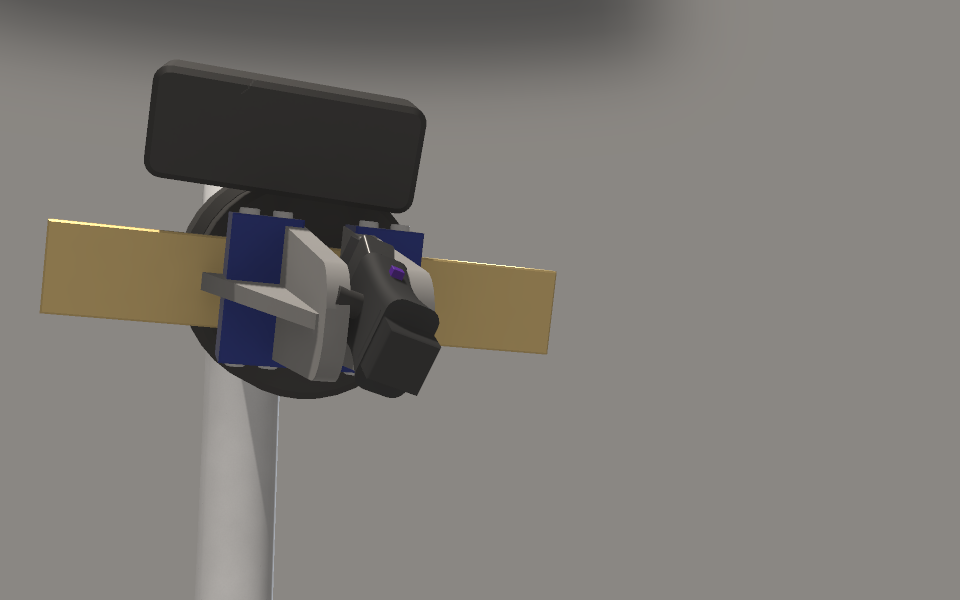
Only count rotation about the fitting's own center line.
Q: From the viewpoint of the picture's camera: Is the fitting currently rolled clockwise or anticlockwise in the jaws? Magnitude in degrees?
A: 17° clockwise
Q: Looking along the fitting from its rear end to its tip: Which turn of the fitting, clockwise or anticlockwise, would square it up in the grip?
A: Clockwise
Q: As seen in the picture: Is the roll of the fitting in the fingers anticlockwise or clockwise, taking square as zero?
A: Clockwise
